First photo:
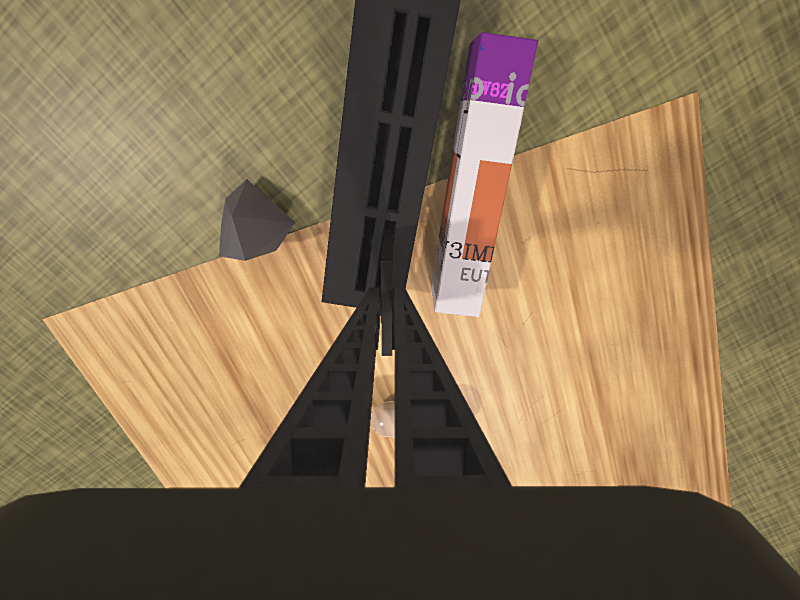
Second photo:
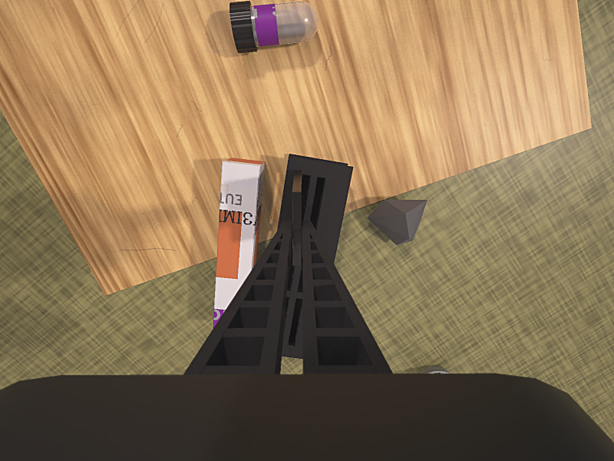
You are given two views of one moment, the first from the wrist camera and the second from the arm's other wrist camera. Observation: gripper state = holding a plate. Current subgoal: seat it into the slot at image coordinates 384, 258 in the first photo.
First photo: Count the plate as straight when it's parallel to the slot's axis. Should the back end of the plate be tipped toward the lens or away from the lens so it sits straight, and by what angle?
Away from the lens, 4°
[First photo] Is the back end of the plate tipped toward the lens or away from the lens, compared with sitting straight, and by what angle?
Toward the lens, 4°
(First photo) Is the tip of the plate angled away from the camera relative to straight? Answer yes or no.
yes
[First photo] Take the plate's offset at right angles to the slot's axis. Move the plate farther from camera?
No
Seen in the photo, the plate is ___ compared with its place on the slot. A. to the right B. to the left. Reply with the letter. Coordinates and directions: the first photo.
A
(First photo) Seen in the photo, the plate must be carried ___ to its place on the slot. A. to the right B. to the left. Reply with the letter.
B
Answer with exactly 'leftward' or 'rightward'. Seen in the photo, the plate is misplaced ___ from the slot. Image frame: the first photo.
rightward
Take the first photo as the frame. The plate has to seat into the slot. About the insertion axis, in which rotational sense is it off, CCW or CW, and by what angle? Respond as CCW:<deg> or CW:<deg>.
CCW:9
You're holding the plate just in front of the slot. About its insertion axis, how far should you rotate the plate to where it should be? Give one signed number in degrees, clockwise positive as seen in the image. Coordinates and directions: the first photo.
+9°
